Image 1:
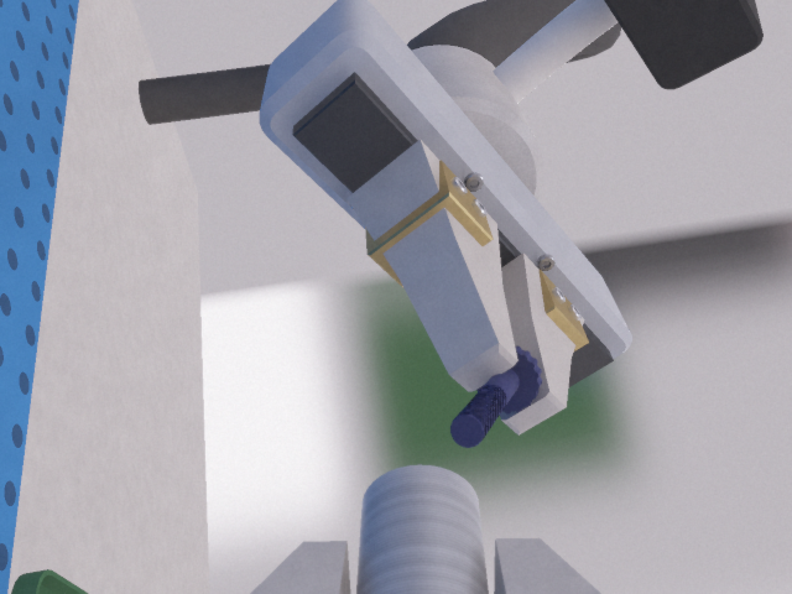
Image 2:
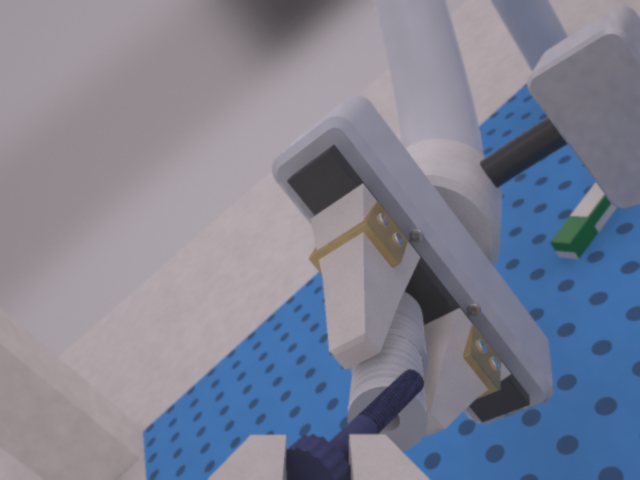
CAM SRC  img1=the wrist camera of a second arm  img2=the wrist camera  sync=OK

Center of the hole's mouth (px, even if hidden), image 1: [420, 507]
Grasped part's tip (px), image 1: [466, 431]
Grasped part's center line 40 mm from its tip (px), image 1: [508, 377]
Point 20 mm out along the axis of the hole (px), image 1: [418, 429]
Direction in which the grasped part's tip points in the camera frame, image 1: [-0.32, 0.12, -0.94]
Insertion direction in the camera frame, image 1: [-0.01, 0.52, -0.85]
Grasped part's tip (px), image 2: [413, 379]
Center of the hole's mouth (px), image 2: [387, 420]
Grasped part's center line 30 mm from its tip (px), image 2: [342, 449]
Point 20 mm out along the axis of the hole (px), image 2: [386, 476]
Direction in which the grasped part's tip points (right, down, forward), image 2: [0.60, -0.28, 0.75]
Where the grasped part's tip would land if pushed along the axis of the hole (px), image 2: [413, 371]
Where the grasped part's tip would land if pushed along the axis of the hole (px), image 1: [468, 447]
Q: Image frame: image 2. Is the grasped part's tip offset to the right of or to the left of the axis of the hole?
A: Right
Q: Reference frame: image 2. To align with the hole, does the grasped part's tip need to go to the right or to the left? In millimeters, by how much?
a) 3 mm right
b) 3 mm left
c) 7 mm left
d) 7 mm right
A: c
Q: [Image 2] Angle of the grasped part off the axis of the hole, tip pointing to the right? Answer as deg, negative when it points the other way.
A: 29.9
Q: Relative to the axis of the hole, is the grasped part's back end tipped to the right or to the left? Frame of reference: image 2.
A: Left
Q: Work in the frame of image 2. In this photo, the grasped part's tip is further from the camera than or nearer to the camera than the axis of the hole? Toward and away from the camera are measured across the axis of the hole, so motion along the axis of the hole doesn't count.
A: Nearer
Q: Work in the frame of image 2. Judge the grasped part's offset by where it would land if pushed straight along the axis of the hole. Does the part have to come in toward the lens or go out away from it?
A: out
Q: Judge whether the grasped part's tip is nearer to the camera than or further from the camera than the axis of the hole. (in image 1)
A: Nearer
